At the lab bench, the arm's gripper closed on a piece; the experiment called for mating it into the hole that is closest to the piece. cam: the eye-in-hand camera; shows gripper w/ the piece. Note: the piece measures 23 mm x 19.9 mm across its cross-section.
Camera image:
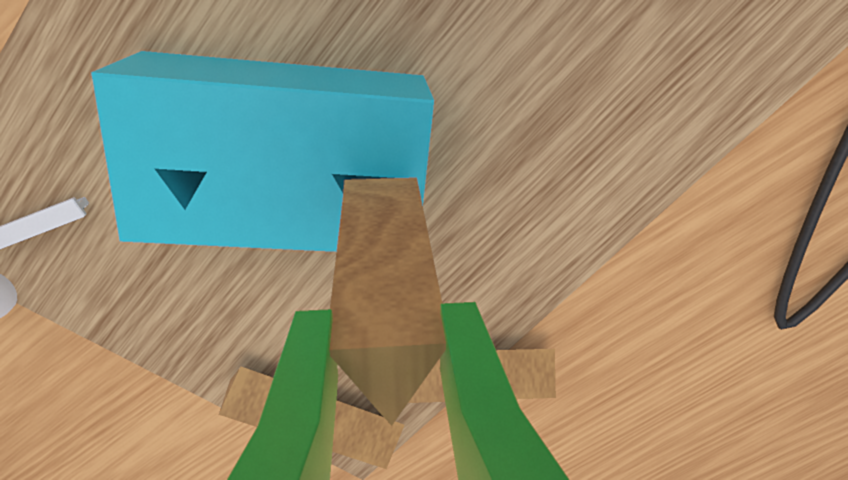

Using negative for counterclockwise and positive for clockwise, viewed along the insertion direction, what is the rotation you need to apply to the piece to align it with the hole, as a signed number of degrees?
+6°
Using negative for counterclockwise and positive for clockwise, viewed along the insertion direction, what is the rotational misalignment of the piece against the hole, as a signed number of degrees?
-6°
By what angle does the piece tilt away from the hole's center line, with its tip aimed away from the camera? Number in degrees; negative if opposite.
0
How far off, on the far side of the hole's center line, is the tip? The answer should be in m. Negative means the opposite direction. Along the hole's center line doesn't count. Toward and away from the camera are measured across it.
-0.0017
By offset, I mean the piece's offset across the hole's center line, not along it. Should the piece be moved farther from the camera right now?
Yes
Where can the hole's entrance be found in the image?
(366, 194)
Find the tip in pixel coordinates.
(381, 197)
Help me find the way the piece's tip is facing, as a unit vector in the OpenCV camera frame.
[-0.08, -0.46, 0.88]
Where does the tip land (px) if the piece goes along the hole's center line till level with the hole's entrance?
(381, 190)
